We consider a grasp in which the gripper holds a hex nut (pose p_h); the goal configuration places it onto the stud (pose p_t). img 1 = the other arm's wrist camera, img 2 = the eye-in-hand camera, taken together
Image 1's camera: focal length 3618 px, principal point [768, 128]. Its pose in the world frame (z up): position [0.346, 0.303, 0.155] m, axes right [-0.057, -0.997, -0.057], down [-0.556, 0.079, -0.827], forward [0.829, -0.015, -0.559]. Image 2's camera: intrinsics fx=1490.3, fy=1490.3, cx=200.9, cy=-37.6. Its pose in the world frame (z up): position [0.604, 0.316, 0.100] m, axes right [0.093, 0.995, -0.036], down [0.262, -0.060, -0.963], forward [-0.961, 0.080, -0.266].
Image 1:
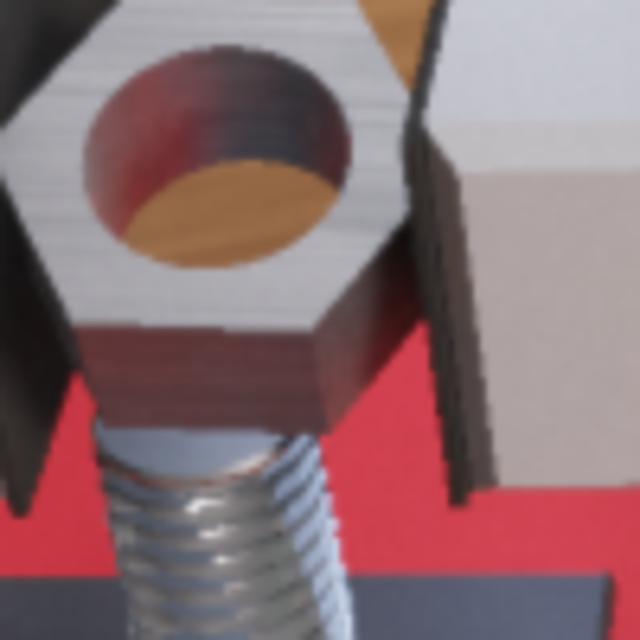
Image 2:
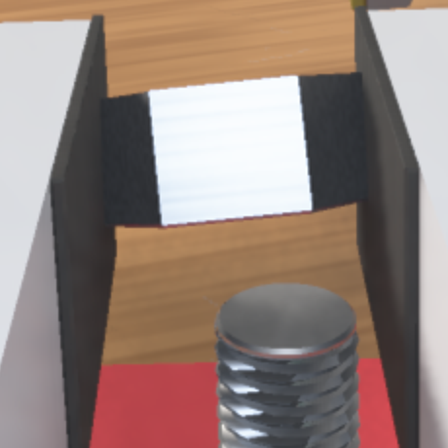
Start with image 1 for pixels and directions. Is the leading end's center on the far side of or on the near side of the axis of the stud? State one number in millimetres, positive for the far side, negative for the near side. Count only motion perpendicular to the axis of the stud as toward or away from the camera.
-1.1

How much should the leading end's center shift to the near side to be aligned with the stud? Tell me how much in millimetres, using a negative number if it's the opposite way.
-1.1

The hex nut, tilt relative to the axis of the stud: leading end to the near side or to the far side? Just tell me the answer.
Far side

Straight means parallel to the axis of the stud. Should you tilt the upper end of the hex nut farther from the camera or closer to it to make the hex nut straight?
farther
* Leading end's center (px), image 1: [242, 268]
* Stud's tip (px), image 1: [200, 407]
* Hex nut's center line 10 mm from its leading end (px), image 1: [217, 157]
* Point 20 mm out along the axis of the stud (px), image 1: [140, 85]
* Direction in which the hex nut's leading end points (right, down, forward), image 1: [0.00, 0.56, 0.83]
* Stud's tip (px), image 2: [285, 314]
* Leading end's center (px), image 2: [239, 213]
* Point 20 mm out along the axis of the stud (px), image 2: [280, 83]
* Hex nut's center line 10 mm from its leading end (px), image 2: [226, 88]
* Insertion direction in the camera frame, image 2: [0.04, 0.96, 0.27]
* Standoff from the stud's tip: 9.0 mm
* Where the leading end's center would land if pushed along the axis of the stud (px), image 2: [242, 314]
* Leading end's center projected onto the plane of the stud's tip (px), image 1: [266, 408]

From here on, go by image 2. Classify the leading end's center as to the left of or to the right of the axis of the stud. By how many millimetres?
3.5 mm left
